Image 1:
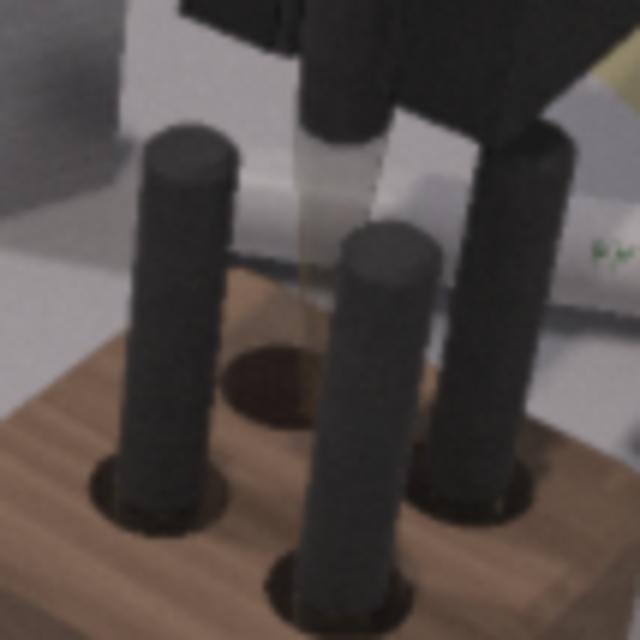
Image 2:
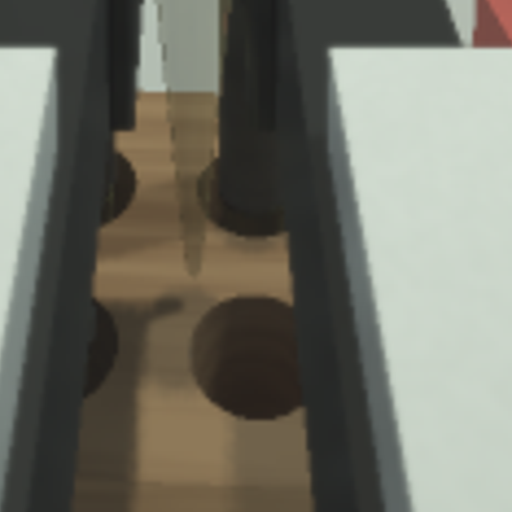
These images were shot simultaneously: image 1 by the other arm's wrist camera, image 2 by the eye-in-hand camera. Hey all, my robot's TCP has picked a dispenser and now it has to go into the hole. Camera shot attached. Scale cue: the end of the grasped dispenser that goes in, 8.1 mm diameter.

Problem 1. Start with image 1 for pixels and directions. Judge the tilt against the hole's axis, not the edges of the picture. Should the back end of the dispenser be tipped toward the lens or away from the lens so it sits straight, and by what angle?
Away from the lens, 3°

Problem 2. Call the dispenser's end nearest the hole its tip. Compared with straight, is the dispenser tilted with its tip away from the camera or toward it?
It's tilted with its tip away from the camera.

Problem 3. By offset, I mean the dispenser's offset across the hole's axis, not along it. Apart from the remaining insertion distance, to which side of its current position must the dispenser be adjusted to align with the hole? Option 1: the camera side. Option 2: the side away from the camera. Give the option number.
2

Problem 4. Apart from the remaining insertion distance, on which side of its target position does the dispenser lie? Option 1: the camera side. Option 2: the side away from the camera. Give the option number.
1

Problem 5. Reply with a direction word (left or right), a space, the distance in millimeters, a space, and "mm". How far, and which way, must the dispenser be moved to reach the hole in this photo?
left 3 mm

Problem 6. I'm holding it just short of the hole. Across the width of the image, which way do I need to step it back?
To the left.
